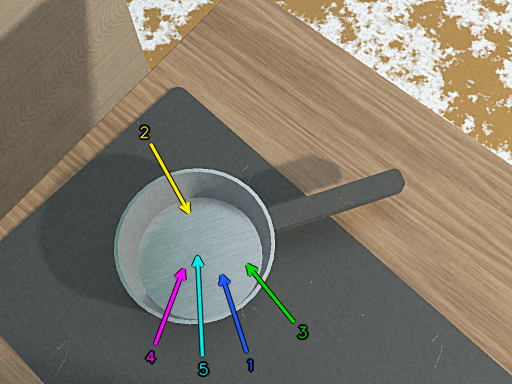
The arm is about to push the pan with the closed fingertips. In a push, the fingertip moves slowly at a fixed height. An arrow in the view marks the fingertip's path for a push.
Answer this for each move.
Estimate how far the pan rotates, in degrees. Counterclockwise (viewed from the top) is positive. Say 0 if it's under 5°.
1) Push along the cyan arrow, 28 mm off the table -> -7
